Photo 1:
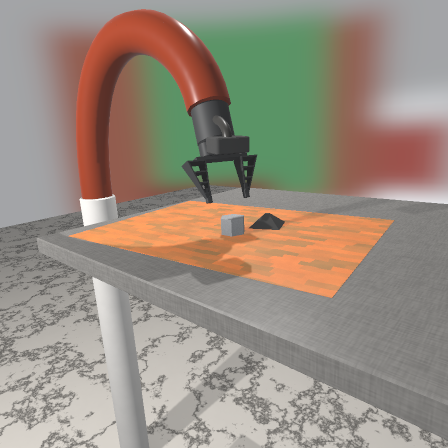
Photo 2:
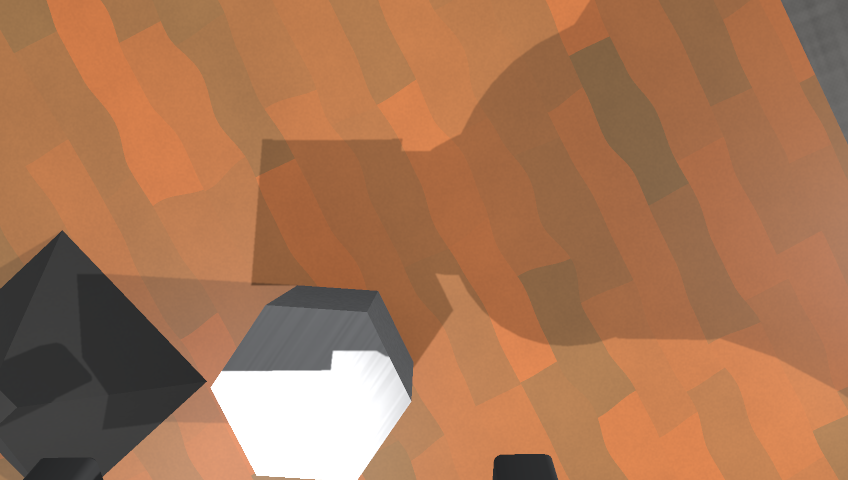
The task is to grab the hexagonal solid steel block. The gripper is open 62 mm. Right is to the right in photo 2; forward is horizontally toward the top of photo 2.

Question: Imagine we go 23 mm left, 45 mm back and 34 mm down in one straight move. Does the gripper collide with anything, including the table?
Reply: No.
